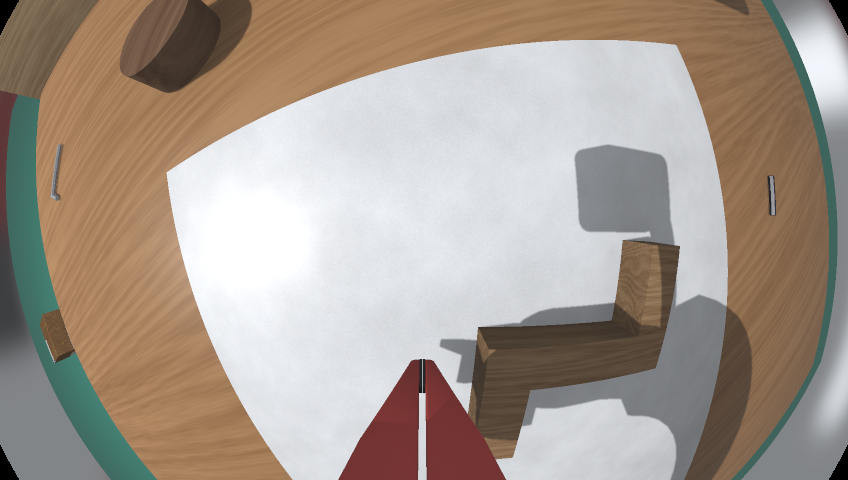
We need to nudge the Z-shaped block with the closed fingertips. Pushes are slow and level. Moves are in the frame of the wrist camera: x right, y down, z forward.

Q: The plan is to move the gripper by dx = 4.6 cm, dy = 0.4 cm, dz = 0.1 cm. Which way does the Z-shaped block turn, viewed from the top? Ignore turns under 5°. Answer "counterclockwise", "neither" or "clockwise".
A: neither

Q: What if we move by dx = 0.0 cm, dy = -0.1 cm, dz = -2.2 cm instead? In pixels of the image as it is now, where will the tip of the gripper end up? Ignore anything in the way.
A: (422, 386)

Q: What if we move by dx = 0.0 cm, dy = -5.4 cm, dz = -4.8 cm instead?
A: (421, 223)

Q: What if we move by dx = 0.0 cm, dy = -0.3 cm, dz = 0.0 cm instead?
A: (422, 356)
